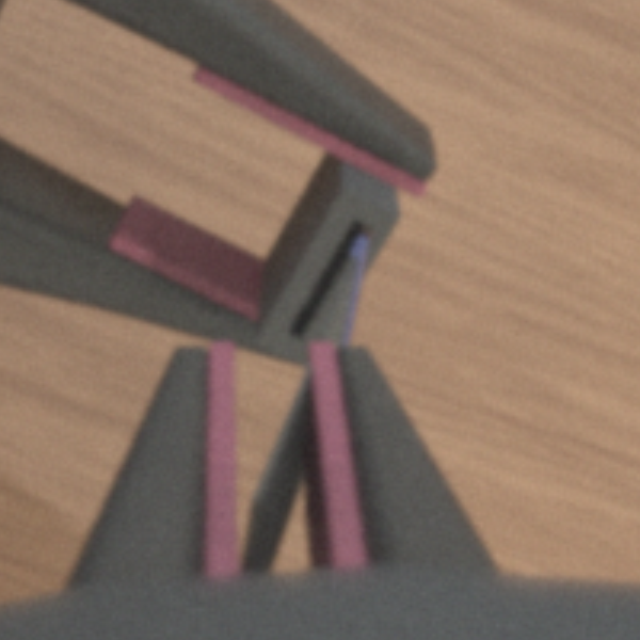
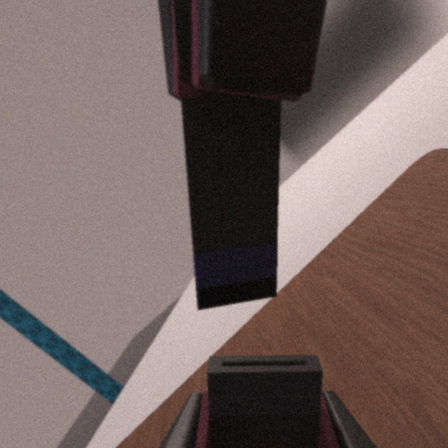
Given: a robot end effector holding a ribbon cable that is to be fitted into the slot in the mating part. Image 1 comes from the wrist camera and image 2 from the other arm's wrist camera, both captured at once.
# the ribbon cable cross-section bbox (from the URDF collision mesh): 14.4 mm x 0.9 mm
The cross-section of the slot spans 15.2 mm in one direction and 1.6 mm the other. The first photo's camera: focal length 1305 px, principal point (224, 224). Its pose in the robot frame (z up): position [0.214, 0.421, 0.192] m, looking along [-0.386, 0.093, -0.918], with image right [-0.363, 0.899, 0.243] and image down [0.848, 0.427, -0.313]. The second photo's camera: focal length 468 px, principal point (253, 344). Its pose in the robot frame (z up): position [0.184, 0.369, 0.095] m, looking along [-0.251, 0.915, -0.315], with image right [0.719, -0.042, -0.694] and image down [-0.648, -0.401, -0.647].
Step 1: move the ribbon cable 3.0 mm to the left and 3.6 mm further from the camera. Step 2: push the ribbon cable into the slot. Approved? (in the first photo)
Not yet. Swing the ribbon cable's back end 8.1 deg to the right and 5.0 deg further from the camera, pivoting on its tip. Turn it 18.8 deg clockwise, as seen from its back end. Then make that move, and push it straight in.
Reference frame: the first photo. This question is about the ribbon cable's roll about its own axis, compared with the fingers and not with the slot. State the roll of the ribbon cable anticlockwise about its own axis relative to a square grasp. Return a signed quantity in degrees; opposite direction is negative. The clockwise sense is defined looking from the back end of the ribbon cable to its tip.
-8.2
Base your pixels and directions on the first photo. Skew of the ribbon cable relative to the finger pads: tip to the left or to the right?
Right
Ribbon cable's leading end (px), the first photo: (355, 294)
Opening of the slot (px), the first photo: (325, 281)
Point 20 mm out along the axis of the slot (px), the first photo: (325, 367)
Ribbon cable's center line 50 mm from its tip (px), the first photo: (255, 558)
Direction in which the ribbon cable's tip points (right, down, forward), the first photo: [0.22, -0.28, 0.93]
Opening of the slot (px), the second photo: (264, 363)
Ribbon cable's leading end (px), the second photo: (237, 302)
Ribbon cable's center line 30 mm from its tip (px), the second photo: (232, 112)
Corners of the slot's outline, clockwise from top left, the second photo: (222, 361), (304, 360), (305, 364), (222, 365)
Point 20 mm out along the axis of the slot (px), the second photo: (264, 254)
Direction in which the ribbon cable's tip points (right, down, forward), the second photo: [0.00, 0.84, 0.55]
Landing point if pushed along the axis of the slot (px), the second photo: (238, 361)
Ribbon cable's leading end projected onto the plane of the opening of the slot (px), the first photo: (353, 249)
